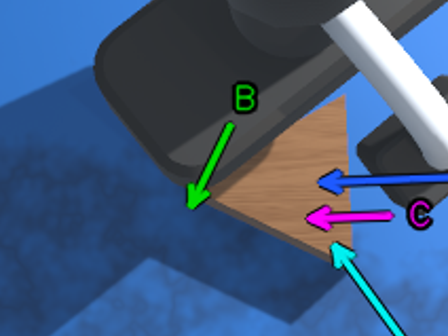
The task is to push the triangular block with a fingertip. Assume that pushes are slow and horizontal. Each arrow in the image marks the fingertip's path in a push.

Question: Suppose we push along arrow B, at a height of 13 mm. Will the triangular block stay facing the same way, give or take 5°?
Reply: No.
